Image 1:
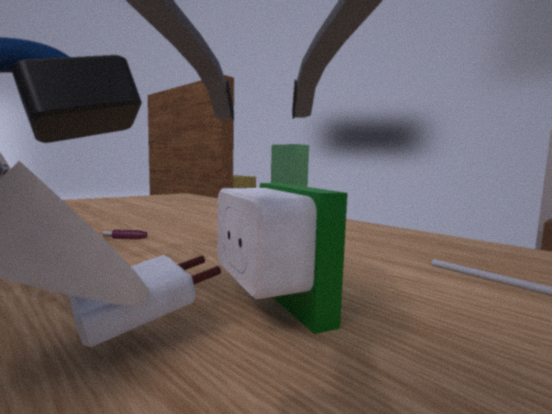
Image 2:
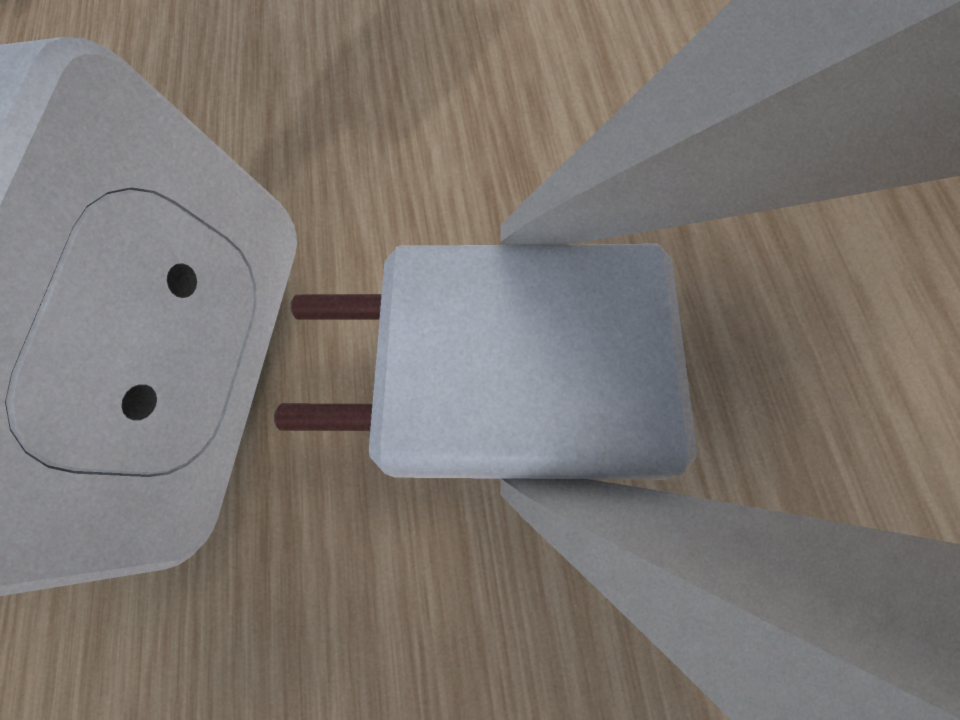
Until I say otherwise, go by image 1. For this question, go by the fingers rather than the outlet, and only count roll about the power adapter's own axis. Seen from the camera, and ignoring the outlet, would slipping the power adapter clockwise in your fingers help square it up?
No

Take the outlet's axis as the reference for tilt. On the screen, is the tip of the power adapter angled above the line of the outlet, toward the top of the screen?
Yes

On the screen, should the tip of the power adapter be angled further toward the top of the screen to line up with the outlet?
No

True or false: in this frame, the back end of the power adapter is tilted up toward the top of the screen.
False

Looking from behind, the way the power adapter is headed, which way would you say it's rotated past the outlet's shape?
Clockwise.

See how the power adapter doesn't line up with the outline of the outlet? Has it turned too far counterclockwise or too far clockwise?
clockwise

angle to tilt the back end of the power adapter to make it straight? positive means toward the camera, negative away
-6°

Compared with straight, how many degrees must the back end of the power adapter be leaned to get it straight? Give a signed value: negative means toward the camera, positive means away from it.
+6°

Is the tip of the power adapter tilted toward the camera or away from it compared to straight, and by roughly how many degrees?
Away from the camera, 6°

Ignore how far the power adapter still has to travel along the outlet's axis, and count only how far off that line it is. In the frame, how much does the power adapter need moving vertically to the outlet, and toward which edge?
11.9 mm, toward the top edge
